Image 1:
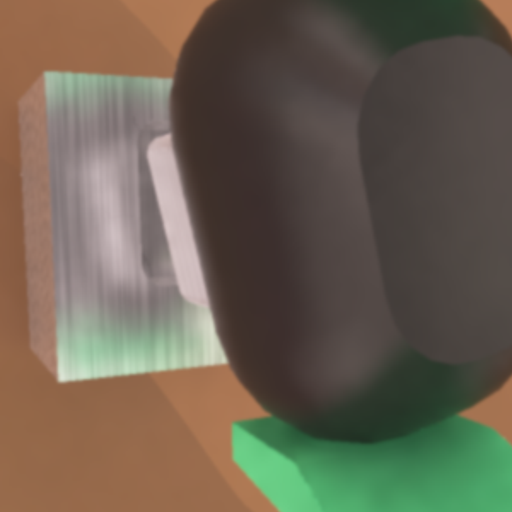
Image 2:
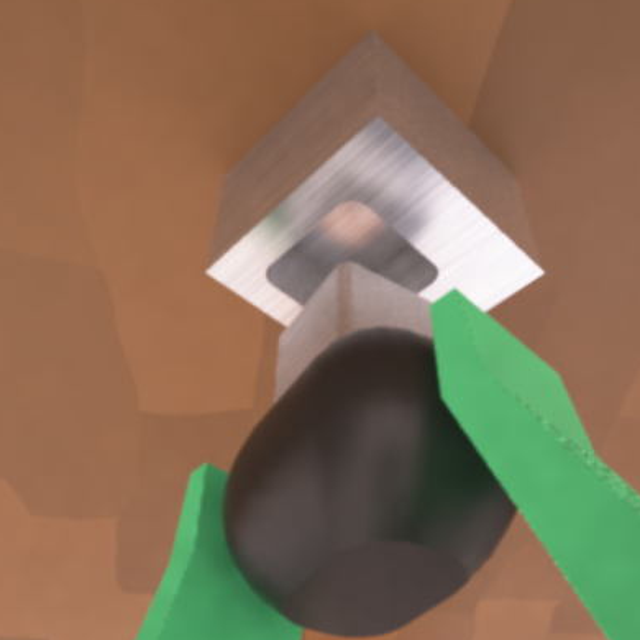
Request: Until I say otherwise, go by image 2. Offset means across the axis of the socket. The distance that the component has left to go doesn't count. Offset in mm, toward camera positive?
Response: -0.8 mm
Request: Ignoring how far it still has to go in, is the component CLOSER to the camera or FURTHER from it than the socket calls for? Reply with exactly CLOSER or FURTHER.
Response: FURTHER
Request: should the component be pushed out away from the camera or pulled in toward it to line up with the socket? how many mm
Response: pulled in toward the camera, 0.8 mm
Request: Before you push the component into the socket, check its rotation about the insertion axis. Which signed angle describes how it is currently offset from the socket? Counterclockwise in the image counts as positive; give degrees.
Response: +12°
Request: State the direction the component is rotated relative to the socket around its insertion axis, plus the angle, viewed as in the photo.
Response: counterclockwise, 12°
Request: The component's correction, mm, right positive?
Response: -1.6 mm
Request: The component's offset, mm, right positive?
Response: 1.6 mm
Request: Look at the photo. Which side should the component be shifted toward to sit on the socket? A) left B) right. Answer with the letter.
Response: A
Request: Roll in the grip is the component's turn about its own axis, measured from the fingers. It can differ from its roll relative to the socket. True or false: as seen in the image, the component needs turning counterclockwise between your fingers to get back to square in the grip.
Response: False
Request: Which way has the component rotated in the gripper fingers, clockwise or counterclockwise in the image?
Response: Counterclockwise
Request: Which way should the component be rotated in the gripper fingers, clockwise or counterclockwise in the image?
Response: Clockwise
